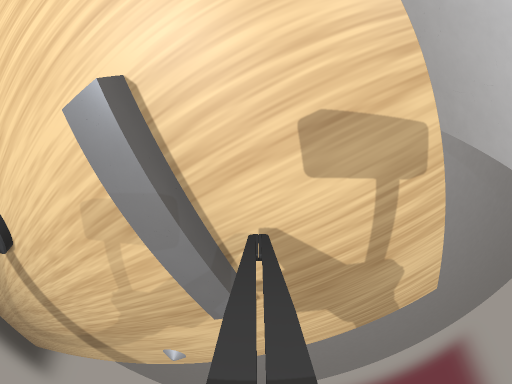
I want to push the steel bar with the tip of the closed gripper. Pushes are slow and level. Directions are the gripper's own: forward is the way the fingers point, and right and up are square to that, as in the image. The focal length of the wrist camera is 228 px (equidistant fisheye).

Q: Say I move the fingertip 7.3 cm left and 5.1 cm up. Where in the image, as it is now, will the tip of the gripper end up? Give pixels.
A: (135, 170)

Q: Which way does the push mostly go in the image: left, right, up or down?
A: left

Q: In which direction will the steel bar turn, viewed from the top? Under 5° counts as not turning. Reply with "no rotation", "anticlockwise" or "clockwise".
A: anticlockwise
